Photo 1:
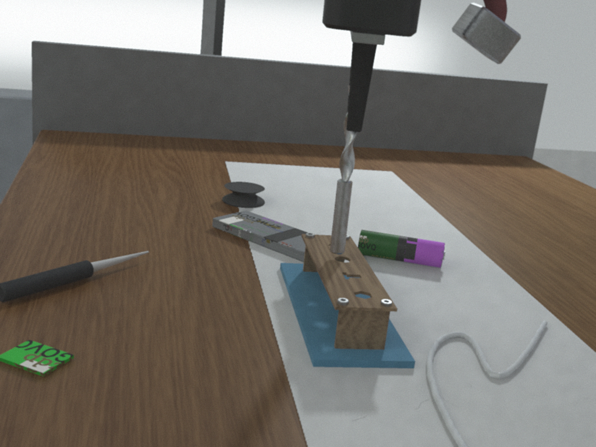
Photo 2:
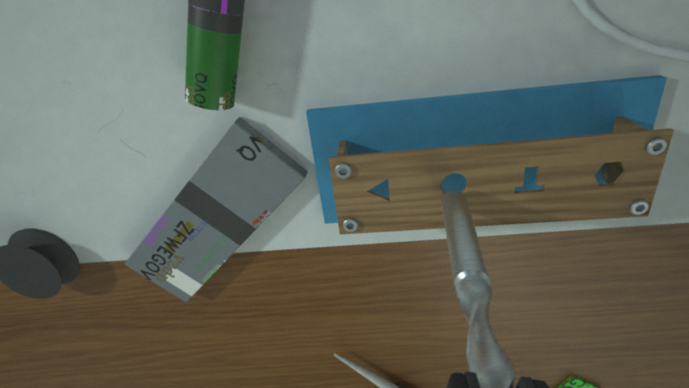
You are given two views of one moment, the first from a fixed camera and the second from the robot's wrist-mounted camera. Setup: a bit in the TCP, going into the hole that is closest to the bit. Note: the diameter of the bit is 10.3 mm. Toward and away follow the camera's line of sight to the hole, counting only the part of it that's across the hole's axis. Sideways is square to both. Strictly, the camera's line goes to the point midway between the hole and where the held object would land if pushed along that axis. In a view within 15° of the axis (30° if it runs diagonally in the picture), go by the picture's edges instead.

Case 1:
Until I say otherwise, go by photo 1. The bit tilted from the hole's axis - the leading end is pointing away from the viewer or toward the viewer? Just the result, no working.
Toward
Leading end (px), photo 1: (337, 252)
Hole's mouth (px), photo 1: (342, 259)
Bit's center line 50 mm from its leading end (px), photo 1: (345, 181)
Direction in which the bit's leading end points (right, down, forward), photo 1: [-0.09, 0.97, 0.24]
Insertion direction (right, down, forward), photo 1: [-0.10, 0.95, 0.31]
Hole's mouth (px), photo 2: (454, 185)
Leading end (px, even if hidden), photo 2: (453, 200)
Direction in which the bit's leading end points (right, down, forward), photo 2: [0.13, -0.48, 0.87]
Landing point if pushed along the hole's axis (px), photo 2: (451, 194)
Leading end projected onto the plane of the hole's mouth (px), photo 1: (336, 258)
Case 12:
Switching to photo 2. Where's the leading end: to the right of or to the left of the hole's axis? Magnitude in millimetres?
Left, 2.4 mm
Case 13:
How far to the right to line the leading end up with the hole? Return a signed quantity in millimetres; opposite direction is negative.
+2.4
